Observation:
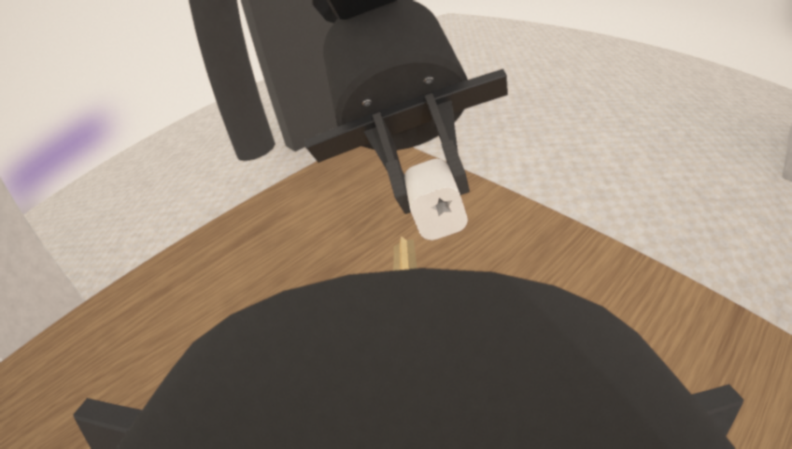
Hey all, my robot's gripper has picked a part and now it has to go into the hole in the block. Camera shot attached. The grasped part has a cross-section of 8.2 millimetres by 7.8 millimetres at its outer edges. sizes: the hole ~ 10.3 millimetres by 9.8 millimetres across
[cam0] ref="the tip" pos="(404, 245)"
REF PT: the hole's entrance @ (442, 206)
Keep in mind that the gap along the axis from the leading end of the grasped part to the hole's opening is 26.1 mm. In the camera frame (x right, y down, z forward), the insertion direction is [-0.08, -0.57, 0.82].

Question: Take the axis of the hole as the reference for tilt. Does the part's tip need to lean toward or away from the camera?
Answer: It needs to lean toward the camera.
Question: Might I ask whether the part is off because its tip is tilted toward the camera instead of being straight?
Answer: No
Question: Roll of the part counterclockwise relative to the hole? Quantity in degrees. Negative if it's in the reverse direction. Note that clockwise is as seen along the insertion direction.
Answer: 0.0
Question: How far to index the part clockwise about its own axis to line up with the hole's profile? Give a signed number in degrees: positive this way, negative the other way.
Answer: 0.0
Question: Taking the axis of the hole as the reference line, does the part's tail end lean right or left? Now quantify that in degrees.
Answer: left, 0.1°
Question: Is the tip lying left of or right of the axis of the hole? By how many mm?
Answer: left, 19 mm
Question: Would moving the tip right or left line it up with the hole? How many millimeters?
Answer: right, 19 mm
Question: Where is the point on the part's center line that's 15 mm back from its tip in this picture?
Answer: (405, 260)
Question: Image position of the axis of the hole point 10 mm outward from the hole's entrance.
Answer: (446, 219)
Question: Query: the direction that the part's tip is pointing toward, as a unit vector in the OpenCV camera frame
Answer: [-0.01, -0.30, 0.95]
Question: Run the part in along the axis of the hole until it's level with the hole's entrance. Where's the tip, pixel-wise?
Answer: (399, 209)
